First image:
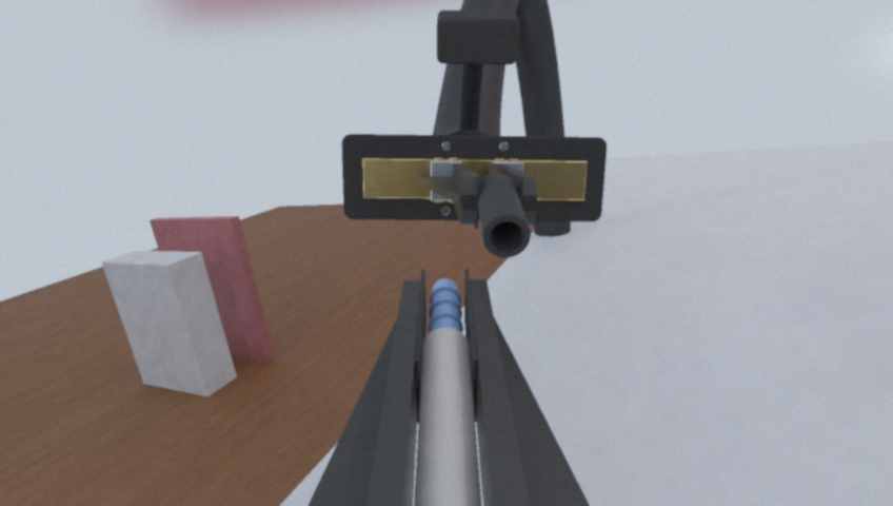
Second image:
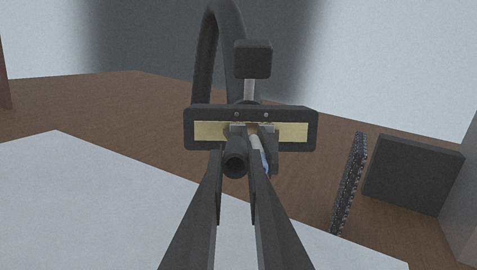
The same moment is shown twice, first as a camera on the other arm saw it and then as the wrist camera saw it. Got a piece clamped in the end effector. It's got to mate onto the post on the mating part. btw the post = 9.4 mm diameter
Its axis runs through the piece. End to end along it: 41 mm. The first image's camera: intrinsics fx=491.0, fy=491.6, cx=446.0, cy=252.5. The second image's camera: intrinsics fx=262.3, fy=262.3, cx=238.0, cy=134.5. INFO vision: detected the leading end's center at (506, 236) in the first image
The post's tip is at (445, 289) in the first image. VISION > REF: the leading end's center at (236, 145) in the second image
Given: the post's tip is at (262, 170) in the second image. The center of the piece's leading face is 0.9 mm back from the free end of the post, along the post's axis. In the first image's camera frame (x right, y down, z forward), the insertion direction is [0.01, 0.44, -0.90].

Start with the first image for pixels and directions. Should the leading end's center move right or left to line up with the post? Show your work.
Leading end at (506, 236), post at (445, 289)
Gap along the axis ≈ 0.9 mm
Pushed straight on, it lands at (507, 238)
Its miss has a component of 68.1 px right
Scale that way ≈ 3.37 px/mm
Offset = 68.1 / 3.37 = 20.2 mm
So: Left

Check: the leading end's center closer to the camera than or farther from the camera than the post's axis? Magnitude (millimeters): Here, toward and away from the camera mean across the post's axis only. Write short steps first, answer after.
The first image: leading end at (506, 236), post at (445, 289)
The second image: leading end at (236, 145), post at (262, 170)
Let g be the gap along the axis, d the offset away from the first image's camera, and s the offset to the right in the first image
s ≈ 20.2 mm
In the first image it looks 15.0 mm out along the axis: 0.5 g - 0.86 d + 0.12 s = 15.0
In the second image it looks -20.0 mm out along the axis: 0.35 g + 0.84 d - 0.41 s = -20.0
Solving: g = 0.7 mm, d = -14.2 mm
So: Closer, 14.2 mm

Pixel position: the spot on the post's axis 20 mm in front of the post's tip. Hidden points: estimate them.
(444, 259)

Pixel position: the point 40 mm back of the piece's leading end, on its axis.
(496, 192)

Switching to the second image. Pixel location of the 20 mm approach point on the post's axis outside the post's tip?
(266, 181)

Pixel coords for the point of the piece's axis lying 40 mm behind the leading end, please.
(235, 165)

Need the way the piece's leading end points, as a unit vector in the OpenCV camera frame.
[0.01, -0.21, 0.98]

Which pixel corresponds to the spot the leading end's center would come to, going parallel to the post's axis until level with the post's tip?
(236, 145)

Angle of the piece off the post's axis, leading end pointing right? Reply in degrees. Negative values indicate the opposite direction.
1

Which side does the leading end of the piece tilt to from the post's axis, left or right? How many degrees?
Right, 1°
